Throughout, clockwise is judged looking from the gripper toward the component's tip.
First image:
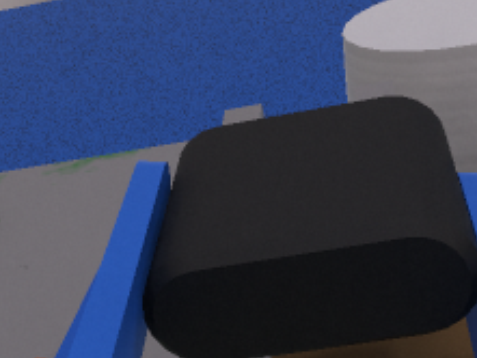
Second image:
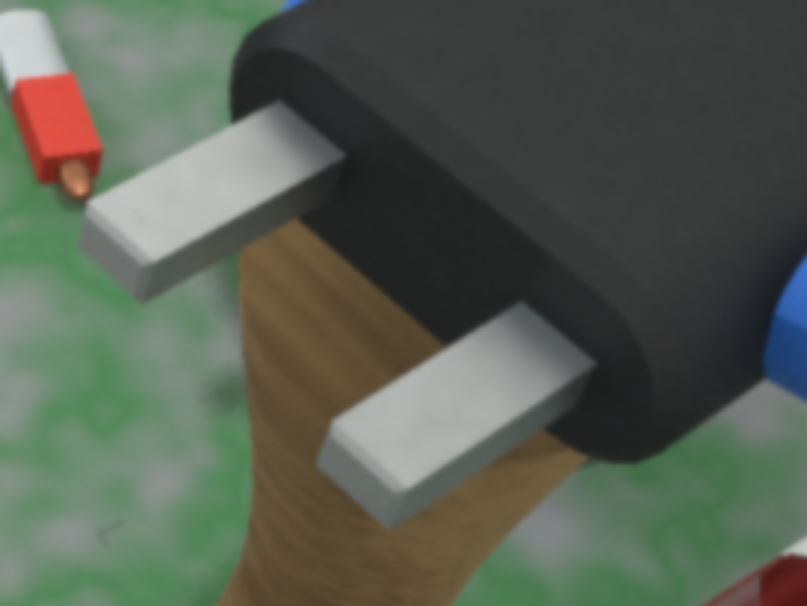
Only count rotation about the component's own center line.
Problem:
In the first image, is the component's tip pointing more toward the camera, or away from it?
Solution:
Away
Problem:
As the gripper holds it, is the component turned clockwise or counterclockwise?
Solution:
Counterclockwise
